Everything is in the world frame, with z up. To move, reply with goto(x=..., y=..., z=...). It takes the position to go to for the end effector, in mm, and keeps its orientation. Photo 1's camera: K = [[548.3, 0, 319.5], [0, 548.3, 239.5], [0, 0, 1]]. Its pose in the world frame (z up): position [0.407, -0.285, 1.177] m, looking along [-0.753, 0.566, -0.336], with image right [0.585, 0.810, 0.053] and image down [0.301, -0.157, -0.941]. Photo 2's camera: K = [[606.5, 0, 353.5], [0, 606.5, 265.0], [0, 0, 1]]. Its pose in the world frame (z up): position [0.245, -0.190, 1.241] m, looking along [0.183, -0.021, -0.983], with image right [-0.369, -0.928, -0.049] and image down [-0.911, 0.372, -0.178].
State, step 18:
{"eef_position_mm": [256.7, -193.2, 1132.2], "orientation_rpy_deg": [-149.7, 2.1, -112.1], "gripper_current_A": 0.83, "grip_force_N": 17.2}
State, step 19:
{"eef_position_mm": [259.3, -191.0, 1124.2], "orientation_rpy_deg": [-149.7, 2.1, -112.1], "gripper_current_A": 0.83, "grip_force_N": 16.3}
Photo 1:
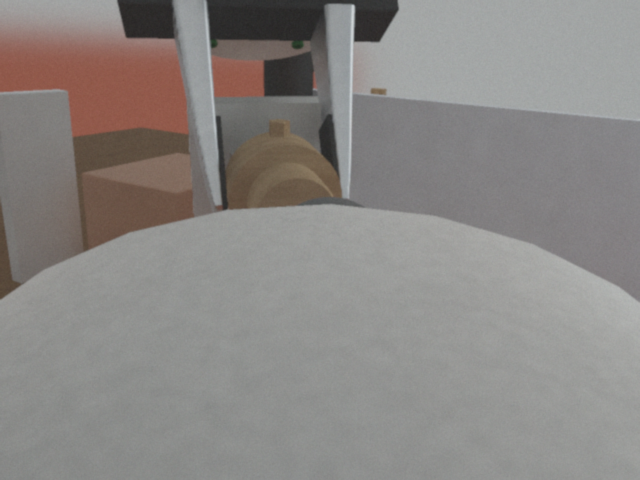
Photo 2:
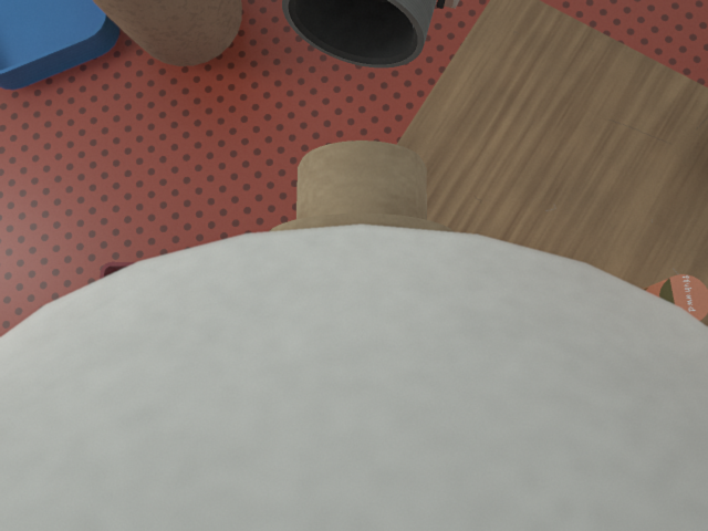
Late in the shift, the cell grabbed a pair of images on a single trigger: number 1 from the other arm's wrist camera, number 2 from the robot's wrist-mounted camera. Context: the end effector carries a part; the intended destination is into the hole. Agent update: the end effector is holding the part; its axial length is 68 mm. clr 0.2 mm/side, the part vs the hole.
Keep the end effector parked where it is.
goto(x=259.3, y=-191.0, z=1124.2)

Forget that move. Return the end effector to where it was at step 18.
goto(x=256.7, y=-193.2, z=1132.2)

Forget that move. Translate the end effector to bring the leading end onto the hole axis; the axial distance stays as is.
goto(x=265.2, y=-183.3, z=1123.8)
